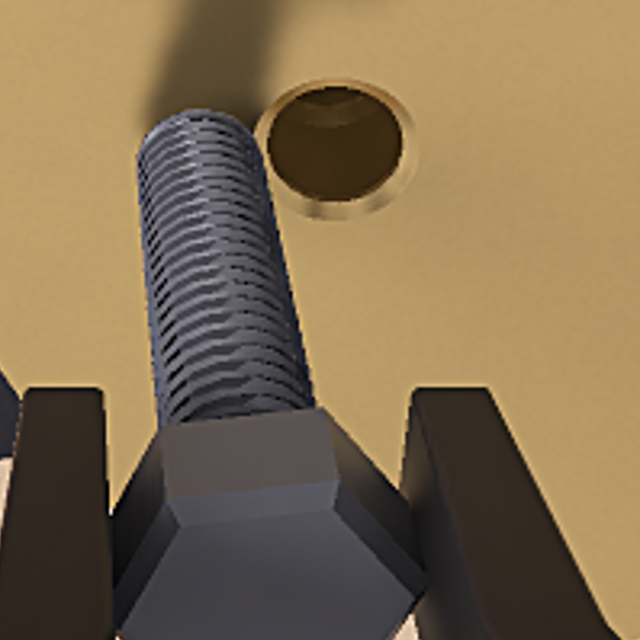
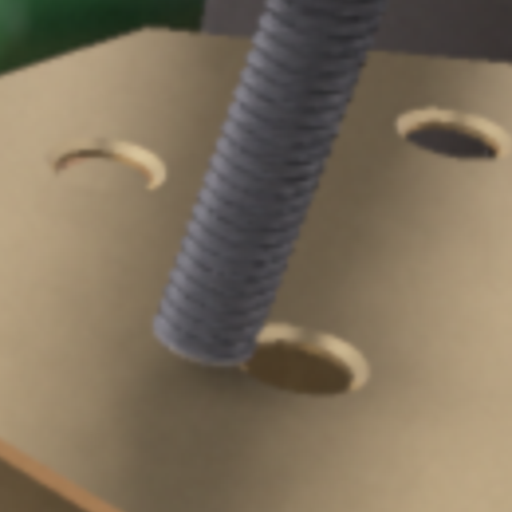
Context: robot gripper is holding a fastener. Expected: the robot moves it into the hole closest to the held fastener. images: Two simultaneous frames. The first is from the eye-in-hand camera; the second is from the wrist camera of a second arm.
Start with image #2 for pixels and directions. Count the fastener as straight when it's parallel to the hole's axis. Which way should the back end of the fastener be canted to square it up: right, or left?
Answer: It should be canted left.
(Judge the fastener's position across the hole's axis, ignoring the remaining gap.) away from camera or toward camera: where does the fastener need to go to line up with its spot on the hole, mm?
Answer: away from camera, 6 mm
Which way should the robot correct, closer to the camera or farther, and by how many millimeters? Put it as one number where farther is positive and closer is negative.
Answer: +6 mm
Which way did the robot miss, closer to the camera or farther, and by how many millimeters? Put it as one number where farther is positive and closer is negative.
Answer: -6 mm
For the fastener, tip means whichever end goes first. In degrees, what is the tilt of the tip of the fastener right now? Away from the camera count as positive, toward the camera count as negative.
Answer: -3°
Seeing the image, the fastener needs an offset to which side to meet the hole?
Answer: The right
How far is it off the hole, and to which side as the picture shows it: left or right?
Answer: 11 mm to the left
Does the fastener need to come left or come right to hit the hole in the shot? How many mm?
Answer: Right, 11 mm
